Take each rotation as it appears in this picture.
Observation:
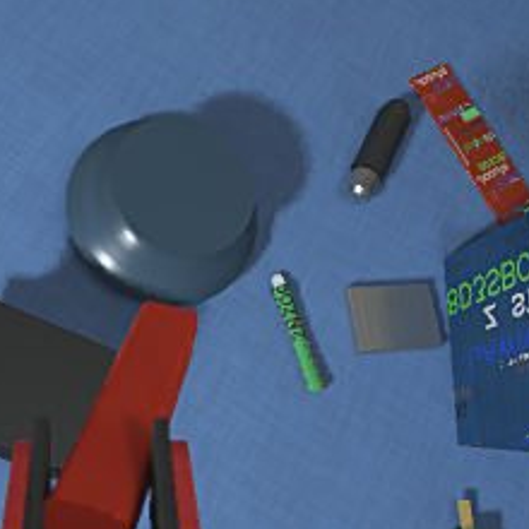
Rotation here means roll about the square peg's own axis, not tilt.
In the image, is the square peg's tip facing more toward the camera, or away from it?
away

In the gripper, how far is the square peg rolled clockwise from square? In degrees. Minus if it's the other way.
8
